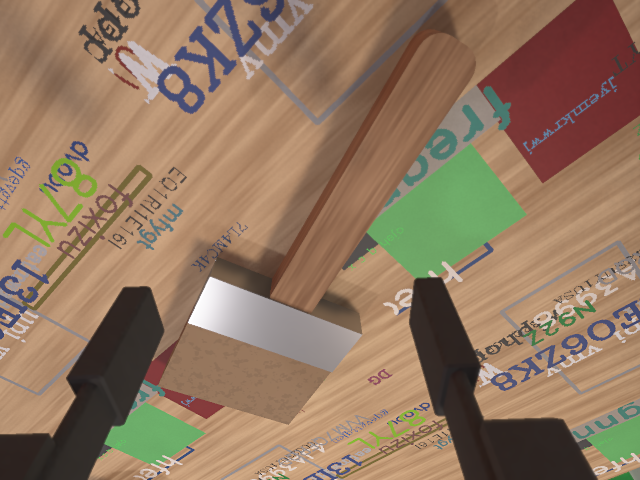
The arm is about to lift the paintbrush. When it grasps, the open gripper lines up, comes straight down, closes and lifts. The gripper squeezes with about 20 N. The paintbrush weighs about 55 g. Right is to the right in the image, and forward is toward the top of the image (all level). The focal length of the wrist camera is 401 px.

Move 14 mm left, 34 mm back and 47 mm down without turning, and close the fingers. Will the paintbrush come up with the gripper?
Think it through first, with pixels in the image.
Open fingertips: (179, 293) and (342, 288)
Their height above the table: 5 mm
Way in: clear.
The fingers overlap it by 8 mm from their tips.
Width at the pads: 55 mm
Once gripped, the pads press on it about 20° from head-on.
Weight: about 55 g
Center of mass: (284, 305), 10 mm horizontally from the middle of where it's gripped
The pads can hold that.
Answer: Yes

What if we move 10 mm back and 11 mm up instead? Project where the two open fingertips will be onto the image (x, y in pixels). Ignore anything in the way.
(152, 367) and (415, 359)

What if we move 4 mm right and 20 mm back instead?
(186, 360) and (415, 353)
